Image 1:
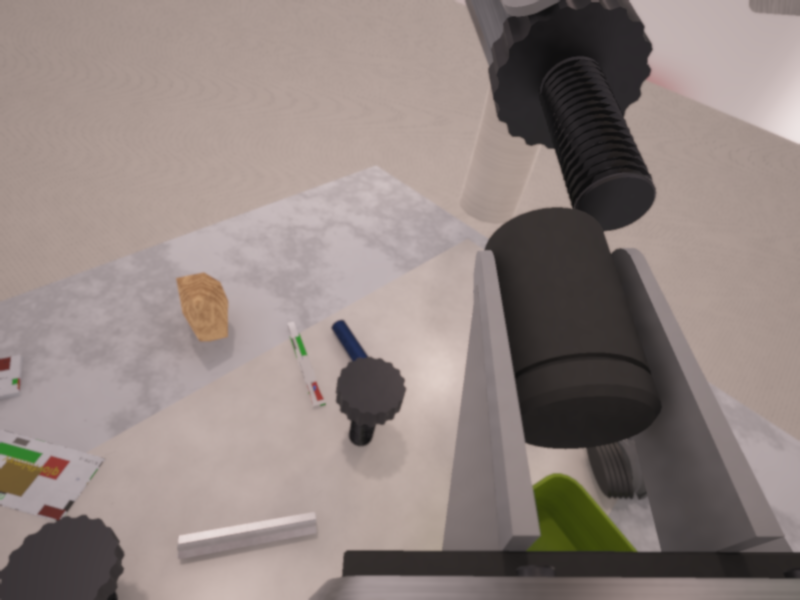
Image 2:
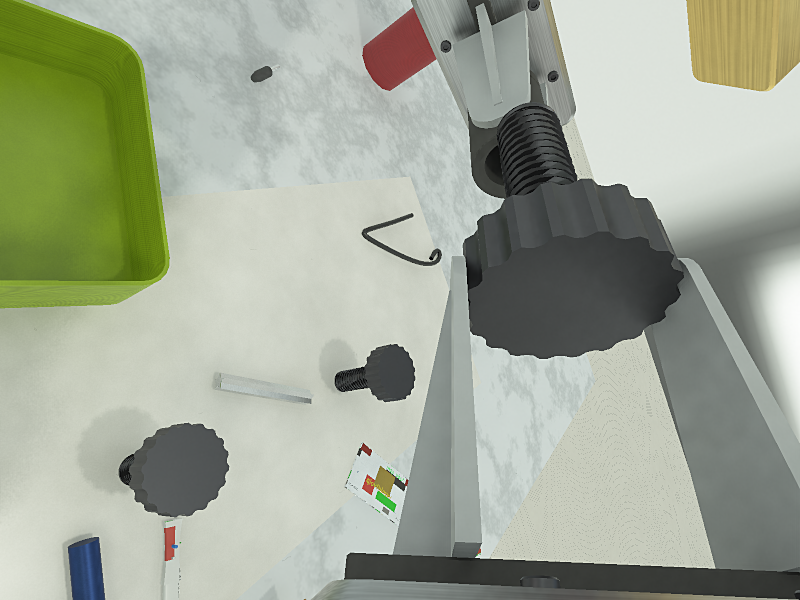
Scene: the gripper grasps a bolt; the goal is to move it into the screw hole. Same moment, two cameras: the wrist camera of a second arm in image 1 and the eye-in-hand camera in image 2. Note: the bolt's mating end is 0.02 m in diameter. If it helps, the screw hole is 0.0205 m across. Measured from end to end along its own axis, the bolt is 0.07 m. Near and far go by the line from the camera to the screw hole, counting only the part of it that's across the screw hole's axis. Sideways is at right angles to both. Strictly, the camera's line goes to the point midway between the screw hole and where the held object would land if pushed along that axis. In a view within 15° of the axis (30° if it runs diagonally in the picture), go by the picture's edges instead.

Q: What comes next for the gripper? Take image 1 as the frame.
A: Shift the bolt 19.2 mm to the left and 1.1 mm away from the viewer. Then push it straight in.

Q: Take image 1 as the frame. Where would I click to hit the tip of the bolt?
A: [614, 206]

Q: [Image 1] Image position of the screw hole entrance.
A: [542, 249]

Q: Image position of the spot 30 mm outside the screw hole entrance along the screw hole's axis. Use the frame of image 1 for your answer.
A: [525, 174]

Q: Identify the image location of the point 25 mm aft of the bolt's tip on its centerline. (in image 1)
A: [591, 143]

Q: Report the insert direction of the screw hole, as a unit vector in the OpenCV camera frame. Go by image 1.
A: [-0.01, 0.80, -0.60]

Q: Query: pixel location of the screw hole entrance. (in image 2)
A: [513, 167]

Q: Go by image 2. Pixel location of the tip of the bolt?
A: [527, 129]

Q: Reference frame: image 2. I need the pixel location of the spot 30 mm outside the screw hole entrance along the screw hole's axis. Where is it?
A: [522, 226]

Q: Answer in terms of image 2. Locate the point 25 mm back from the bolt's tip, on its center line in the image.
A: [539, 179]

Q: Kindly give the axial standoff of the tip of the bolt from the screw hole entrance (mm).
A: 6.0

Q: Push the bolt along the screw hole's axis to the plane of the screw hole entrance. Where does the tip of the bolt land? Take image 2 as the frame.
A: [525, 118]

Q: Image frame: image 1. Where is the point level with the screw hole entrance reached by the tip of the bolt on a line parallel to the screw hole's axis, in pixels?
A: [621, 223]

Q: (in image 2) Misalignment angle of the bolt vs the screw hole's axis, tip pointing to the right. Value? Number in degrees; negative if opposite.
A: -1

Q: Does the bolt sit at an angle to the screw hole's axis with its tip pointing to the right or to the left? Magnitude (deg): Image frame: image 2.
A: 1 deg left
